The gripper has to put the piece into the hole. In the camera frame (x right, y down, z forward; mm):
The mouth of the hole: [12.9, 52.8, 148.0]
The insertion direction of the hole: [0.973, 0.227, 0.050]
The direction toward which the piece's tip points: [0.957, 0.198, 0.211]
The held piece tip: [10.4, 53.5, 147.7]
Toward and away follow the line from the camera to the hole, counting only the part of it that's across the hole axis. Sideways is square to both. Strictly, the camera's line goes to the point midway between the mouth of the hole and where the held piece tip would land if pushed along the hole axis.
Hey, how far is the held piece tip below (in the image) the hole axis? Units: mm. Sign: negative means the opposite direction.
1

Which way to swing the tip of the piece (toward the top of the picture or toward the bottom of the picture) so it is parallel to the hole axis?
Down

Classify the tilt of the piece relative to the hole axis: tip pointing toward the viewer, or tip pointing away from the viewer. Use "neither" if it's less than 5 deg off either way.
Away
